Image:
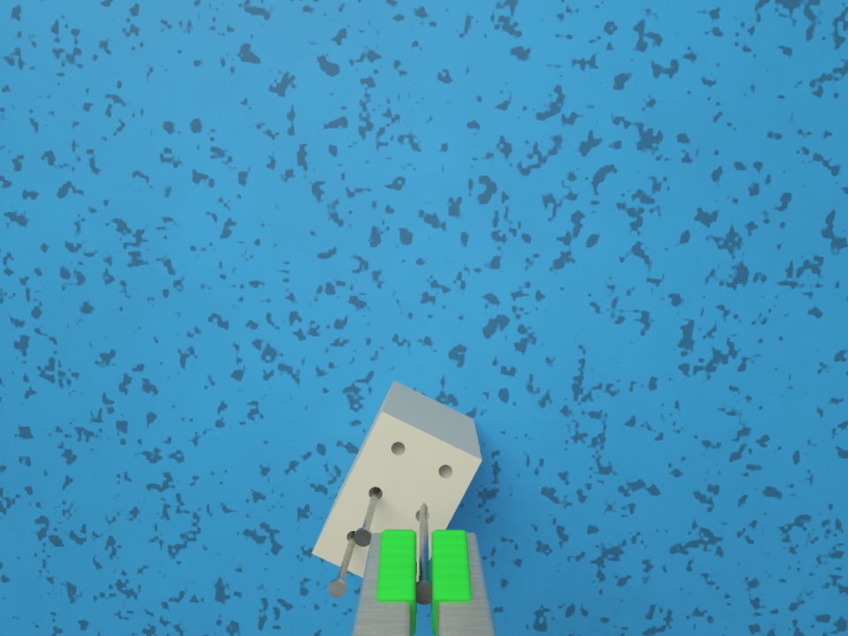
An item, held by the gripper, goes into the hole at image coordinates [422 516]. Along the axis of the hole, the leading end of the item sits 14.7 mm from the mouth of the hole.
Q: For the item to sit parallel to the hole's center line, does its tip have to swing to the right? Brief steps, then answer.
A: Tip at (423, 502)
30 mm back along its center line: (423, 570)
If it were straight, that would be at (419, 569)
The difference has a component of 4.6 px to the right
At about 4.68 px/mm, that's 4.6 / 4.68 = 1.0 mm
Its rear end leans asin(1.0 / 30) = 2° that way, so its tip points to the left
Answer: yes
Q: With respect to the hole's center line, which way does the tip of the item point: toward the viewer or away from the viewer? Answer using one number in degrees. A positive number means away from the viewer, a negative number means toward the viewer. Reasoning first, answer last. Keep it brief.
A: Tip at (423, 502)
30 mm back along its center line: (423, 570)
If it were straight, that would be at (419, 569)
The difference has a component of 0.6 px away from the viewer
At about 4.38 px/mm, that's 0.6 / 4.38 = 0.1 mm
Its rear end leans asin(0.1 / 30) = 0° that way
Answer: 0
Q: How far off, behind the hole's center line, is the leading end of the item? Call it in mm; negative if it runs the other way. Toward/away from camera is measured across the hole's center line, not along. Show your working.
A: Tip at (423, 502), hole at (422, 516)
Gap along the axis ≈ 14.7 mm
Pushed straight in, it lands at (425, 479)
Its miss has a component of 36.7 px toward the viewer
Scale that way ≈ 3.14 px/mm
Offset = 36.7 / 3.14 = 11.7 mm
Answer: -11.7
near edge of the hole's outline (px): (422, 509)
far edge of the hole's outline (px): (421, 522)
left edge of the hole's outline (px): (415, 515)
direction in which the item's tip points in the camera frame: [0.00, -0.12, 0.99]
